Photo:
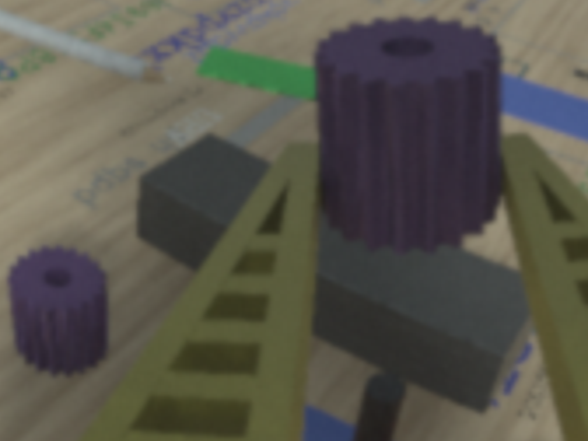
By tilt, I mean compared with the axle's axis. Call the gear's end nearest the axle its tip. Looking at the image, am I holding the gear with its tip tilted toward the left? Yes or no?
No
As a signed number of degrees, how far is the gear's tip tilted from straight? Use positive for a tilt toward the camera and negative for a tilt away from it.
+3.9°
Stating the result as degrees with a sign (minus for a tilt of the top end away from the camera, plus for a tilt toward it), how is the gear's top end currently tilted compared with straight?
-3.9°
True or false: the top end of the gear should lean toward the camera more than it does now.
True
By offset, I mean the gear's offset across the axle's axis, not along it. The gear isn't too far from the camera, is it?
Yes, it is.
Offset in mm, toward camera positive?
-2 mm
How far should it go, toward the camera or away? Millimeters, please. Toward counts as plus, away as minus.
+2 mm
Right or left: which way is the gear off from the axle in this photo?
It's off to the left.
